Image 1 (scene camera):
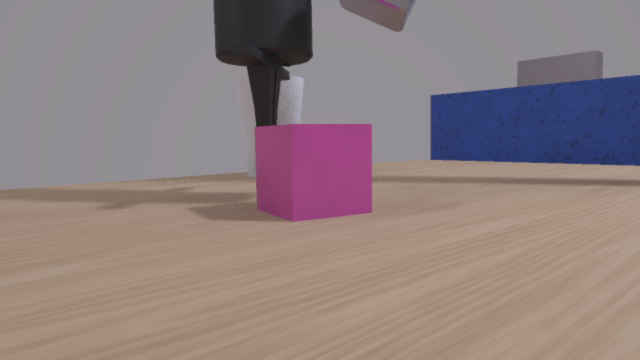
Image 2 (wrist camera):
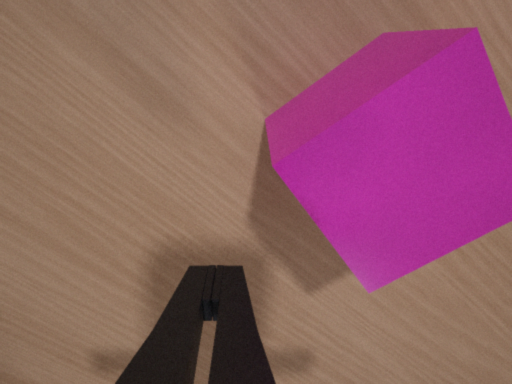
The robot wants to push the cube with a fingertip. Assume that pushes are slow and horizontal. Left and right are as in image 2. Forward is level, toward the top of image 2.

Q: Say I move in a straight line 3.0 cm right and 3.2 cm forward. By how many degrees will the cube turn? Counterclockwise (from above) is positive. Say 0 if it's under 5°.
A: -14

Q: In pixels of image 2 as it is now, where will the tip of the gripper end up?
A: (331, 172)

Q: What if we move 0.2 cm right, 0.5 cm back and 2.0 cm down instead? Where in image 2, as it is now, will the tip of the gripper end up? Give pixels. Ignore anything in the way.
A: (229, 249)

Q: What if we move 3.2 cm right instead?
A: (324, 273)
